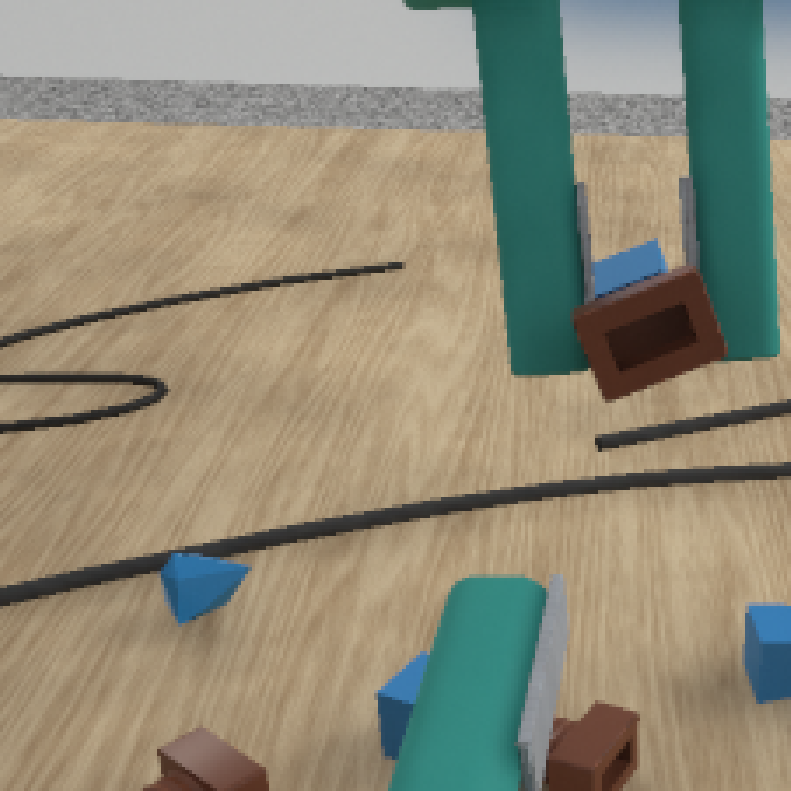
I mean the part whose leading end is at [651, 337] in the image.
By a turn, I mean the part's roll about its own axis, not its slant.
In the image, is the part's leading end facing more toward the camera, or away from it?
toward

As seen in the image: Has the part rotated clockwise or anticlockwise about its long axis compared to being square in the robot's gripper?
anticlockwise

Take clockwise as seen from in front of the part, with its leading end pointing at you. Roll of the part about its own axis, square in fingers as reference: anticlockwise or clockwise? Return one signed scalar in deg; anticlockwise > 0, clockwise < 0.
17

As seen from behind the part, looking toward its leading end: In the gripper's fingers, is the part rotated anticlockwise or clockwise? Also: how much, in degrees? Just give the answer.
clockwise, 17°

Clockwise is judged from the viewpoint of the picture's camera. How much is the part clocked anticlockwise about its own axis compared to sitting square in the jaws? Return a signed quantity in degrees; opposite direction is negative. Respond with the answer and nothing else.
17
